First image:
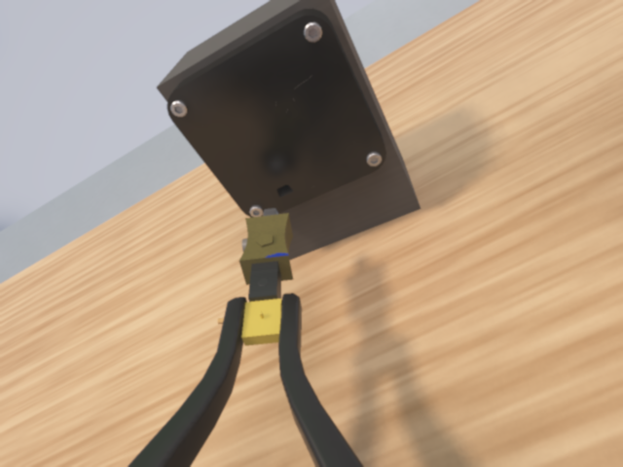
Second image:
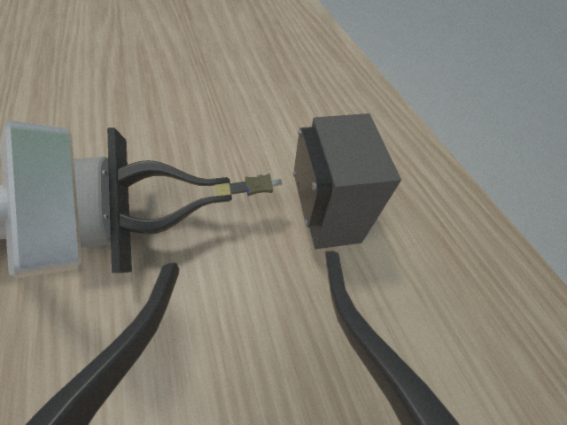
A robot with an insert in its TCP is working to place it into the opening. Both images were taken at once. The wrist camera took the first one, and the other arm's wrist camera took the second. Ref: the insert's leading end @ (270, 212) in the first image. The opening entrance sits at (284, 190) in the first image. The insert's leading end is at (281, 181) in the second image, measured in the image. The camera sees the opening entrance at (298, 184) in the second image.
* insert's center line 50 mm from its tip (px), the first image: (263, 318)
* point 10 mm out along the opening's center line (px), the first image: (283, 205)
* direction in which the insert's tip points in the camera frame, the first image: [-0.04, -0.62, 0.79]
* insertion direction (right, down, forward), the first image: [0.00, -0.63, 0.78]
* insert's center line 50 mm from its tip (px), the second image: (224, 189)
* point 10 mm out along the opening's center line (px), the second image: (287, 186)
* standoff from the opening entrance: 14 mm
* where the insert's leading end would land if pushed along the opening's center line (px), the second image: (297, 180)
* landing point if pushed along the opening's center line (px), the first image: (273, 190)

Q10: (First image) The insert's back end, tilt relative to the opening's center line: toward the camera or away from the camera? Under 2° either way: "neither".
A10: neither

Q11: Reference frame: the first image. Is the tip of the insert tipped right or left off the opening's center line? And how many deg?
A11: left, 2°

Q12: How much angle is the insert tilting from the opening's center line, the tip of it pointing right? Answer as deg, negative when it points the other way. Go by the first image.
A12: -2

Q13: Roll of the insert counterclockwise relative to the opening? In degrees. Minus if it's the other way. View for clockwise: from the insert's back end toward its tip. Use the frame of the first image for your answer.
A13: -21

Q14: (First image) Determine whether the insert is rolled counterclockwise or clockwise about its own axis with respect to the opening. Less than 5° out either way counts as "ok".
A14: clockwise

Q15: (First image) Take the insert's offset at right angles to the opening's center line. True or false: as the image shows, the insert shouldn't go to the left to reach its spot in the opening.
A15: True

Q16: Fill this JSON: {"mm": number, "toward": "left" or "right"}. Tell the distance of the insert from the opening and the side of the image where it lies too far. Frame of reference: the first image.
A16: {"mm": 4, "toward": "left"}

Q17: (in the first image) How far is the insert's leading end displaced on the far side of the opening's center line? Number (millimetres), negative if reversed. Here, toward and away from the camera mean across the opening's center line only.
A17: 1

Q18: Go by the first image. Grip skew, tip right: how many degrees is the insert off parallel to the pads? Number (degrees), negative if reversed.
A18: -3
